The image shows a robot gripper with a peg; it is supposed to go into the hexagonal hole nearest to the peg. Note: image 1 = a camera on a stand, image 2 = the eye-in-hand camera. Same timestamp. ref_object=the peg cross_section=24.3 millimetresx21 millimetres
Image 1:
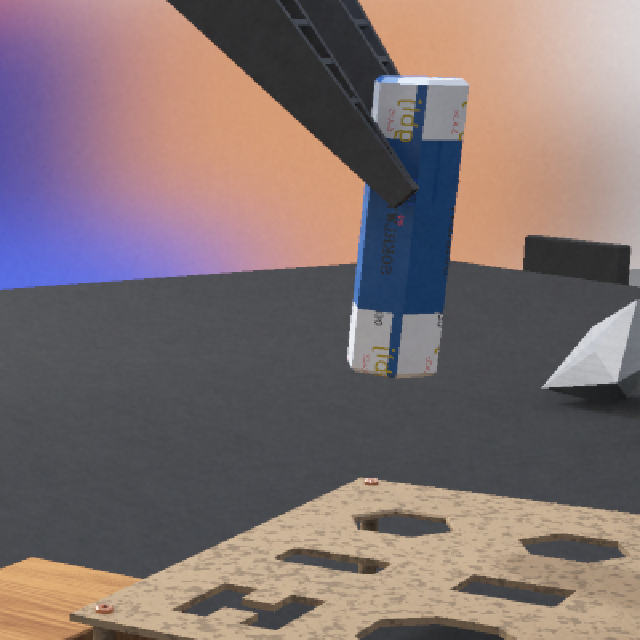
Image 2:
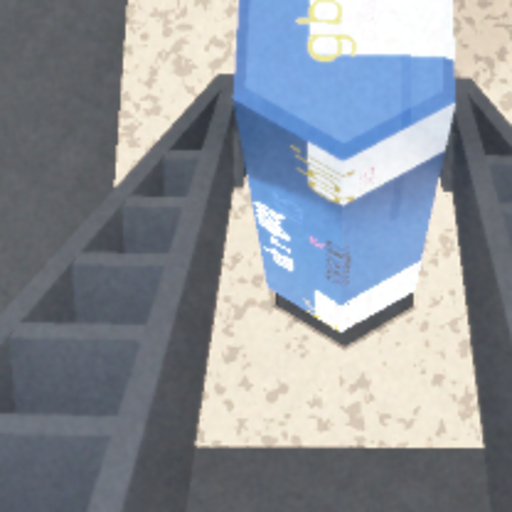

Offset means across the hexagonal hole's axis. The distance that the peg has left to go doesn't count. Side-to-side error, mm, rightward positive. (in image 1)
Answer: -5.1 mm
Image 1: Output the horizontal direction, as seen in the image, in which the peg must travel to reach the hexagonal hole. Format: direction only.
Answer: right
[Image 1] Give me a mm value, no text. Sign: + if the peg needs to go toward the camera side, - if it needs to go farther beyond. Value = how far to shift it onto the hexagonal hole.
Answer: 2.8
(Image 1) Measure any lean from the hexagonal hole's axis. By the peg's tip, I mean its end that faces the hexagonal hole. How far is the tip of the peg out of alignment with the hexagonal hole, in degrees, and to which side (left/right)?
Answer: 3 degrees, left
